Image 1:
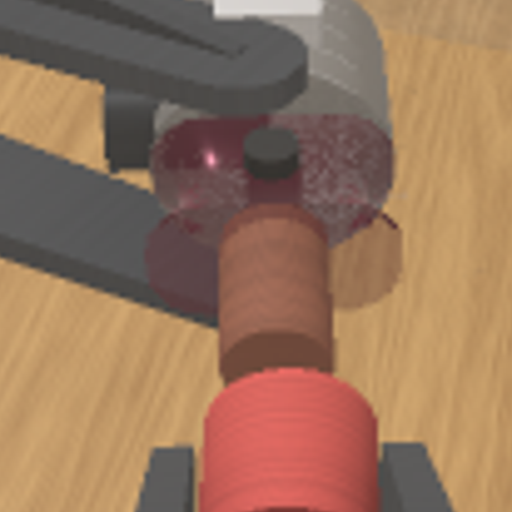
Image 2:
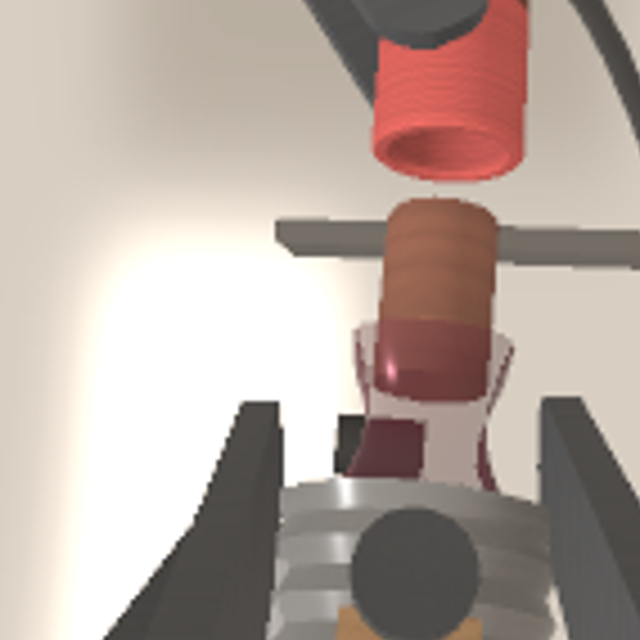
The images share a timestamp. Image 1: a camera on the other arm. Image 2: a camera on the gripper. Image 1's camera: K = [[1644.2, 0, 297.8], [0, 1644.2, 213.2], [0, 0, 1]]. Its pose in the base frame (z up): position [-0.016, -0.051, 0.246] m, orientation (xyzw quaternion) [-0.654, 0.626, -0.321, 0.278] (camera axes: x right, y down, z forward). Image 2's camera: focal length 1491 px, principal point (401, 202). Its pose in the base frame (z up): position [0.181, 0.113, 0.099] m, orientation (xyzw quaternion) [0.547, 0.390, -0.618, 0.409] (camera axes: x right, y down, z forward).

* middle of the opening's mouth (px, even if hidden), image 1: (290, 427)
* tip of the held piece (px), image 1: (276, 369)
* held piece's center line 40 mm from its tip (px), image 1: (272, 150)
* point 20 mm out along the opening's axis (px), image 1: (293, 303)
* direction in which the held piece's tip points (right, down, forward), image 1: [0.02, 0.66, -0.75]
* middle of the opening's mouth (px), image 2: (447, 155)
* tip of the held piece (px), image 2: (444, 218)
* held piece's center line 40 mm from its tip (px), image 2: (415, 548)
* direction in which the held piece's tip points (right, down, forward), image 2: [0.09, -0.92, 0.39]
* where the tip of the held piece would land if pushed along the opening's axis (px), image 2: (448, 150)
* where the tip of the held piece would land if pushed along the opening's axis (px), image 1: (275, 427)

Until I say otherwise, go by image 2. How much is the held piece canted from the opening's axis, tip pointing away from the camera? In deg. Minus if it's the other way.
2

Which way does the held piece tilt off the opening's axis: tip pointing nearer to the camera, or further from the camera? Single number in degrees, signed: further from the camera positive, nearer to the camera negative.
2

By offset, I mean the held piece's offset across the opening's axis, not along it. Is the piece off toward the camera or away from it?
toward

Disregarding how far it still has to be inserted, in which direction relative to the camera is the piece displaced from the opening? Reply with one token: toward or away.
toward
